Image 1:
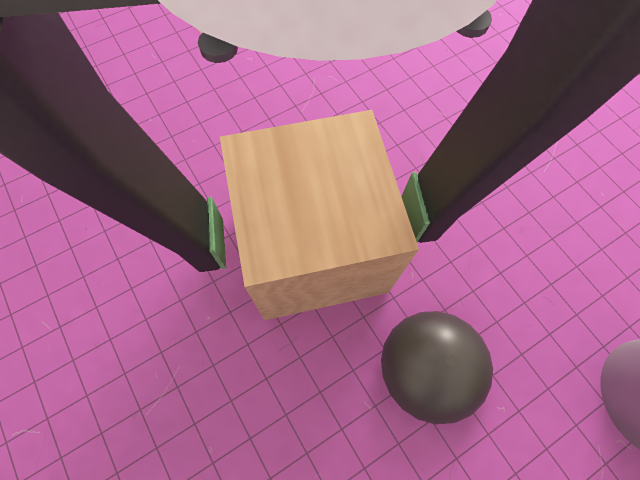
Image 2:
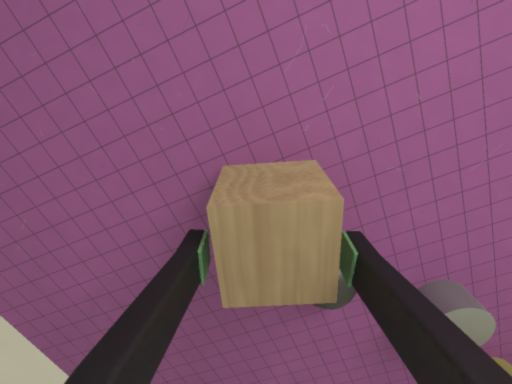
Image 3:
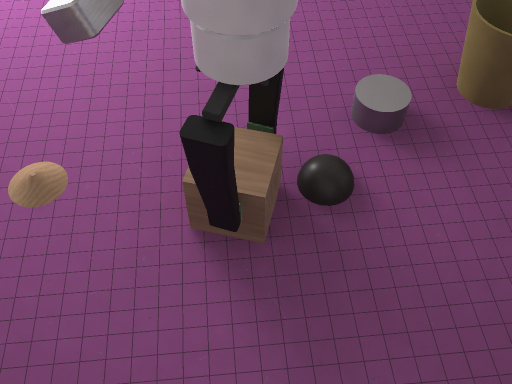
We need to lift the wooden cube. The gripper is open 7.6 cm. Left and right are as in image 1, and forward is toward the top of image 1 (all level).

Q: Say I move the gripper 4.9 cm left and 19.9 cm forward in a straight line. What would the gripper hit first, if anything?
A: Nothing
